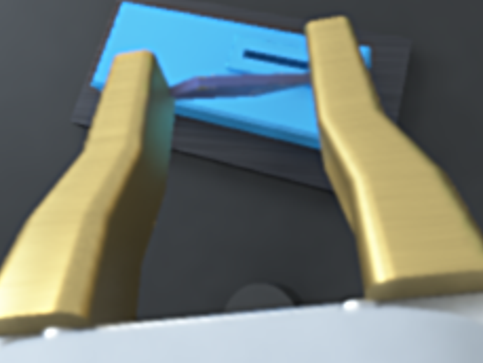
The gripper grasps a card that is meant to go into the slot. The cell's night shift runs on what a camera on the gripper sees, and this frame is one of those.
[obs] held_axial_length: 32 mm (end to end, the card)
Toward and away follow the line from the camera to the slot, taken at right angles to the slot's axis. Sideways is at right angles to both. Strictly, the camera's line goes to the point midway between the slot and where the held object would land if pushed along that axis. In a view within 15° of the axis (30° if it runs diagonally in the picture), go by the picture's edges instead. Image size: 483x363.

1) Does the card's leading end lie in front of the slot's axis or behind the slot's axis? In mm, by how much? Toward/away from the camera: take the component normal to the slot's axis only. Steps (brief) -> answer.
Lower end at (207, 94), slot at (282, 61)
Gap along the axis ≈ 34.7 mm
Pushed straight in, it lands at (237, 129)
Its miss has a component of 36.1 px toward the viewer
Scale that way ≈ 3.27 px/mm
Offset = 36.1 / 3.27 = 11.0 mm
Final answer: In front, 11.0 mm
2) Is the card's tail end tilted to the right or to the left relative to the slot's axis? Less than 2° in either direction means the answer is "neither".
Right
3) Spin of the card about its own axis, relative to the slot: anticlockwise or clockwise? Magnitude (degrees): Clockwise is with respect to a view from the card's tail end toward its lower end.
Anticlockwise, 21°
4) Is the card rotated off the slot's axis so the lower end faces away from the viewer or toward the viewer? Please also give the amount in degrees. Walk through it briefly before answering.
Lower end at (207, 94)
30 mm back along its center line: (256, 80)
If it were straight, that would be at (166, 48)
The difference has a component of 61.4 px toward the viewer
At about 4.95 px/mm, that's 61.4 / 4.95 = 12.4 mm
Its tail end leans asin(12.4 / 30) = 24° that way, so its lower end points away from the viewer
Final answer: Away, 24°
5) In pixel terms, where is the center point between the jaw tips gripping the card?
(236, 66)
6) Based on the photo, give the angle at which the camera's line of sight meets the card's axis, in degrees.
18°
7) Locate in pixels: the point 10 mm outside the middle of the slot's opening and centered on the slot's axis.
(277, 49)
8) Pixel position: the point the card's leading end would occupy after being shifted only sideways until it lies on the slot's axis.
(263, 12)
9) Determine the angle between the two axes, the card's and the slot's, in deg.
34°
